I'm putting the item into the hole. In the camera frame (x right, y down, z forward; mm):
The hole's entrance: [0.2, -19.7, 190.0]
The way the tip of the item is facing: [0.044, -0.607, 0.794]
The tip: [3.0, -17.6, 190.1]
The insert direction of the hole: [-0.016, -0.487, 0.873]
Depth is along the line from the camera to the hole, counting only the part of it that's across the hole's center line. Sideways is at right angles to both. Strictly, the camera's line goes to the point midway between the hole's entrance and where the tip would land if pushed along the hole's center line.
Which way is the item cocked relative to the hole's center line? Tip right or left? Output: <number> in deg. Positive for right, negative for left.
3.8

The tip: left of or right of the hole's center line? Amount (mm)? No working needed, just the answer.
right, 2.6 mm

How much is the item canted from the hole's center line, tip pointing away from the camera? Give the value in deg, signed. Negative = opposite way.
-8.1
